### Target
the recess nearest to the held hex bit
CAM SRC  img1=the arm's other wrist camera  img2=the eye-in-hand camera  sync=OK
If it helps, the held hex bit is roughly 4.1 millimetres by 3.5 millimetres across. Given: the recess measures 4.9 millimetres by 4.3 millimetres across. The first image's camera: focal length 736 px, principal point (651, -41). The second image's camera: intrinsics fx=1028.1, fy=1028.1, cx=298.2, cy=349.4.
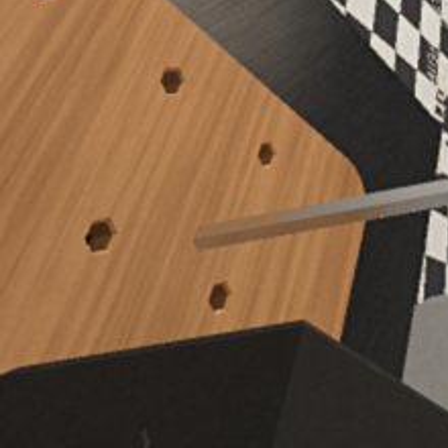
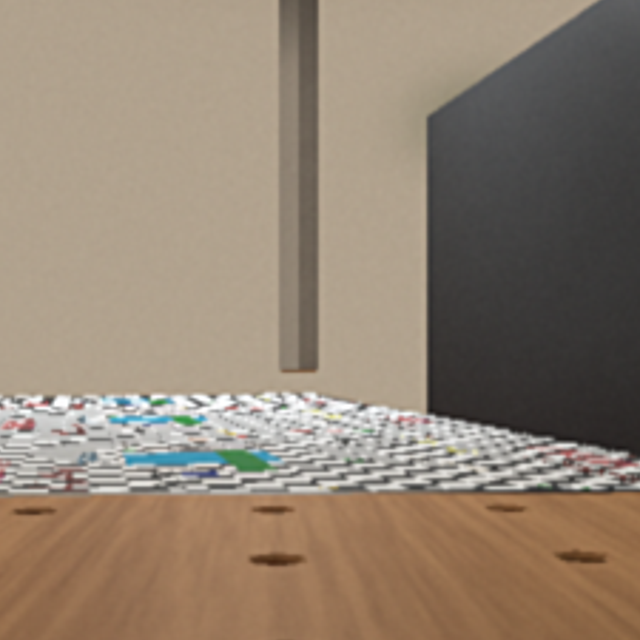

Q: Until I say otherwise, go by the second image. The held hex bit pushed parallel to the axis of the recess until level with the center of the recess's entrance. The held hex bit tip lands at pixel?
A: (298, 565)

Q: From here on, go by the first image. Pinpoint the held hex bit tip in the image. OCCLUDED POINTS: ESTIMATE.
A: (201, 238)

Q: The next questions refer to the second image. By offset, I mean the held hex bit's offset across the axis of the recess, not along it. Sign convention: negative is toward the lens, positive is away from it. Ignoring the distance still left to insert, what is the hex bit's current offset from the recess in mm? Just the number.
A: -2

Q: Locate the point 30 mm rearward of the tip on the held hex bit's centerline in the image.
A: (298, 30)

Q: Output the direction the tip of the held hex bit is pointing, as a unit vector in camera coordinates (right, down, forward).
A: [0.00, 1.00, 0.00]

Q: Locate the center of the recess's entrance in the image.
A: (277, 559)

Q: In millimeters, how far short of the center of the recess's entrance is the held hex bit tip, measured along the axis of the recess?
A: 17 mm

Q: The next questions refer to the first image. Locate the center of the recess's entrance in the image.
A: (101, 236)

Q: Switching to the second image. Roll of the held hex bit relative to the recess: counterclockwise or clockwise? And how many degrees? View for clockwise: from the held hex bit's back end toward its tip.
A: Clockwise, 2 degrees

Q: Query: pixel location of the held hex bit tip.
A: (298, 371)

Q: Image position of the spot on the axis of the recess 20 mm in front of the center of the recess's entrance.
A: (277, 337)

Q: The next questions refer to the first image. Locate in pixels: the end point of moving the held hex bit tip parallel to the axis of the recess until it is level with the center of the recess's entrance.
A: (103, 256)
